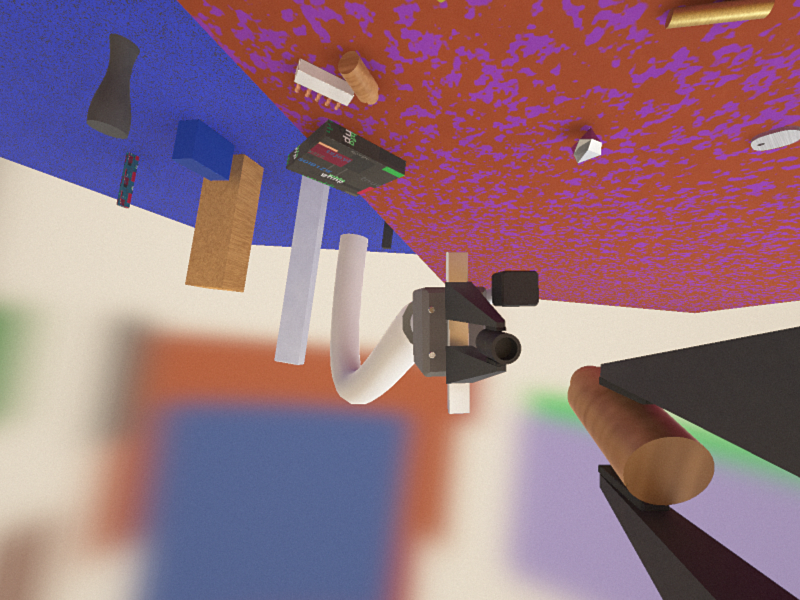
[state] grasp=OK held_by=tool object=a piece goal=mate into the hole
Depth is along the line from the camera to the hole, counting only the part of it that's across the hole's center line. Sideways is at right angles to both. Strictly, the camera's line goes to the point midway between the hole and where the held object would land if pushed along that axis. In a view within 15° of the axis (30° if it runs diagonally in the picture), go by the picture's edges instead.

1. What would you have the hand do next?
Tilt the piece's back end 18° toward the top of the picture and 5° to the far side, pivoting on its tip. Shift the piece 0.5 mm toward the bottom of the picture and 4.2 mm to the far side. Then push it straight in.
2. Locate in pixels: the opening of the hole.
(506, 348)
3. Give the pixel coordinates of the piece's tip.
(588, 380)
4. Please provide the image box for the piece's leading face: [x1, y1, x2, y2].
[570, 365, 606, 395]
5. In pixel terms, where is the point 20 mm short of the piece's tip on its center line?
(625, 423)
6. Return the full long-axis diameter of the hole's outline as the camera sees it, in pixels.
24 px
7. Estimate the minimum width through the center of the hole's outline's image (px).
22 px
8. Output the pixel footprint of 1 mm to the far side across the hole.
1.9
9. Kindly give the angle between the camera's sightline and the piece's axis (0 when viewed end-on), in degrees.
36°
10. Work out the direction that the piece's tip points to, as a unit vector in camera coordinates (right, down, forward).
[0.10, -0.27, 0.96]
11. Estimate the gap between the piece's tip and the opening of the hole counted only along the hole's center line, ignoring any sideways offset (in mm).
65.4 mm
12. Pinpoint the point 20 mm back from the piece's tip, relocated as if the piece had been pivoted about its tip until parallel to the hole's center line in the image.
(645, 403)
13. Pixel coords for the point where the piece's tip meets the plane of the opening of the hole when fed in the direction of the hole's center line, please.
(499, 344)
